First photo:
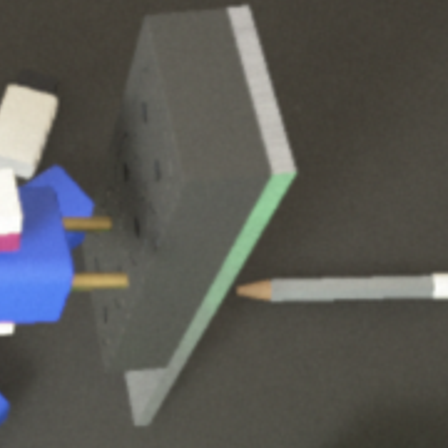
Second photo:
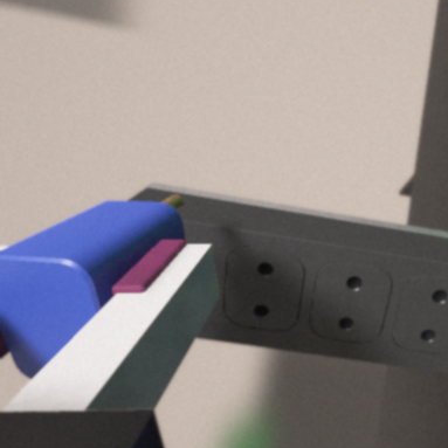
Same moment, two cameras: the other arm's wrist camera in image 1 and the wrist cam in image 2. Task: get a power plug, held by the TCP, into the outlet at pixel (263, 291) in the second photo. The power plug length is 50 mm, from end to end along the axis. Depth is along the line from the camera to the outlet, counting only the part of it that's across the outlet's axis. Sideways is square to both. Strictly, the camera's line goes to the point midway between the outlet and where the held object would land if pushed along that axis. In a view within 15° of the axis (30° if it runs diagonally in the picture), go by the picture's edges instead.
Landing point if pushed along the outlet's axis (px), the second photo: (198, 212)
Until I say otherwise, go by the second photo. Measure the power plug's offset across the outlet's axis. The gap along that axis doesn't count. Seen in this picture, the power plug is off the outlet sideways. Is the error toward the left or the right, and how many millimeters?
Toward the left, 34.2 mm
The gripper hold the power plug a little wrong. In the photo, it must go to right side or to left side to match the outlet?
Right side
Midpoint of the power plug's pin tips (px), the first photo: (118, 251)
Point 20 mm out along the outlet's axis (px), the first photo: (64, 205)
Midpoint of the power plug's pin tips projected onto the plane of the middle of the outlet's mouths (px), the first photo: (164, 247)
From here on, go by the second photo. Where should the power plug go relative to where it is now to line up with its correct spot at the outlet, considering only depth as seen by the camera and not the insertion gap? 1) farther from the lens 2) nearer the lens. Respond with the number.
1
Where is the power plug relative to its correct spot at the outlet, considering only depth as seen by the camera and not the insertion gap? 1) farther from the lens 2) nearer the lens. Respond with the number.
2
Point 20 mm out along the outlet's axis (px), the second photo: (249, 325)
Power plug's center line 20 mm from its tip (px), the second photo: (142, 258)
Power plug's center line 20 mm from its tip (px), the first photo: (45, 253)
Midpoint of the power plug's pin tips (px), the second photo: (183, 228)
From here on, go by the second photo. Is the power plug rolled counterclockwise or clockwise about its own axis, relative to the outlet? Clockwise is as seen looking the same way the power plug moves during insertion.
Counterclockwise
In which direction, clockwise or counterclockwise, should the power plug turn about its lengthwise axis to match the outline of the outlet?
Clockwise
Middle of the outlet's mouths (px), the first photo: (131, 199)
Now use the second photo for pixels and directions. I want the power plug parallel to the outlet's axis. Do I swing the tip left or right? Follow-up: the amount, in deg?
7° left
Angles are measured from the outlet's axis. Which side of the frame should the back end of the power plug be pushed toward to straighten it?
Right
